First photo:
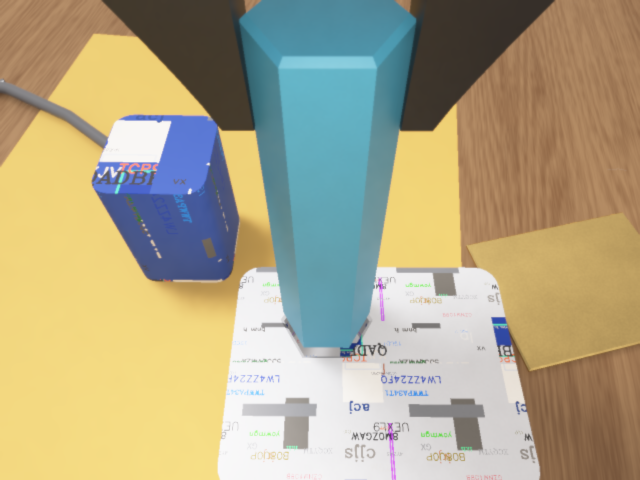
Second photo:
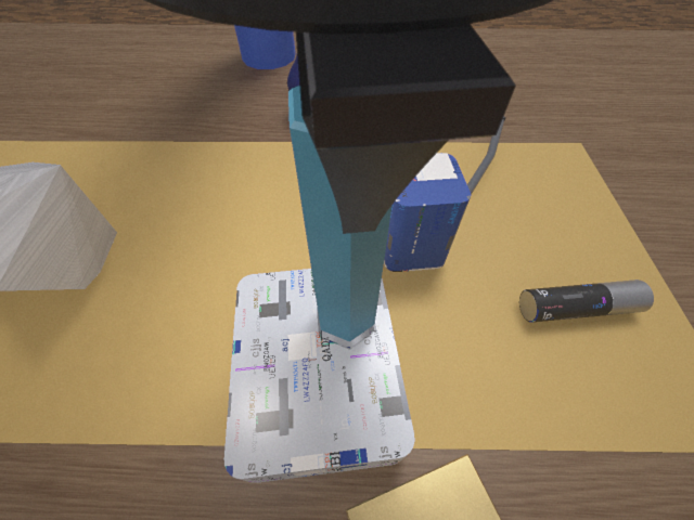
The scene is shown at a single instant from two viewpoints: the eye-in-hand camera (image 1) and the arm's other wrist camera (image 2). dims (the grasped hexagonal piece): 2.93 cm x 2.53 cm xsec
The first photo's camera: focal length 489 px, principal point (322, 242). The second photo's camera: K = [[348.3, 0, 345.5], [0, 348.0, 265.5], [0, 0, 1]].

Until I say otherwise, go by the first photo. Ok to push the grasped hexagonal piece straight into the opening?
Yes. It's lined up and straight, so guide it straight in.
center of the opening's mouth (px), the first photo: (326, 319)
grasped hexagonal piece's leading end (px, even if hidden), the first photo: (326, 313)
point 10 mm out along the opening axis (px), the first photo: (326, 306)
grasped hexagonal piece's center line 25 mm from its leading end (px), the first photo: (326, 275)
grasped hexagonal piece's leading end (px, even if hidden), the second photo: (346, 314)
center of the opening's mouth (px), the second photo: (346, 318)
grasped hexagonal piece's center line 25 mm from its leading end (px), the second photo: (345, 287)
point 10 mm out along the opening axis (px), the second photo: (345, 309)
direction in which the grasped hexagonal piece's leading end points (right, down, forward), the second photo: [0.01, 0.57, 0.82]
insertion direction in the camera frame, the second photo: [0.01, 0.57, 0.82]
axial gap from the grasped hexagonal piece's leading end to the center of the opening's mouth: 4 mm
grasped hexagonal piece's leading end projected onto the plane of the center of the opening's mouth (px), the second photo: (346, 318)
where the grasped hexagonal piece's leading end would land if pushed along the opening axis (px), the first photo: (326, 319)
